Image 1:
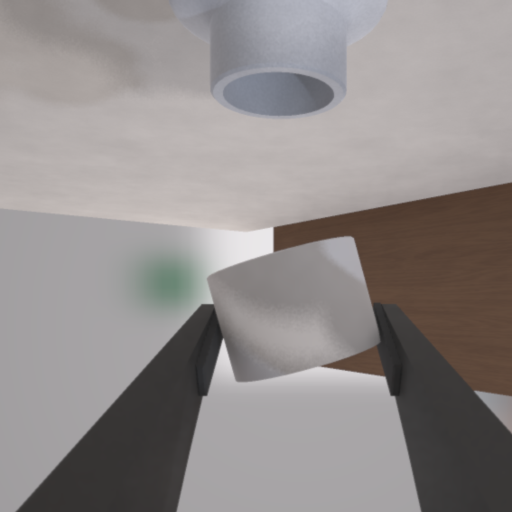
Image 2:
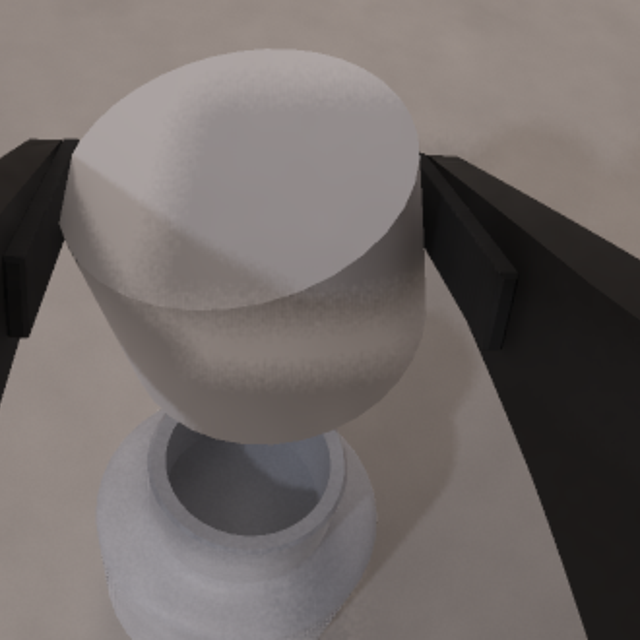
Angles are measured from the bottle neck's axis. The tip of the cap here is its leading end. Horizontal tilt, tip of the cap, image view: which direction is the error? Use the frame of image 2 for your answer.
Right
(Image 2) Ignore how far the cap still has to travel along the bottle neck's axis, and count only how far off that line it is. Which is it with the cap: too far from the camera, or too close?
Too far from the camera, 2 mm.
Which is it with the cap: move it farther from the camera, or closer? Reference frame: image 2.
Move it closer to the camera, 2 mm.
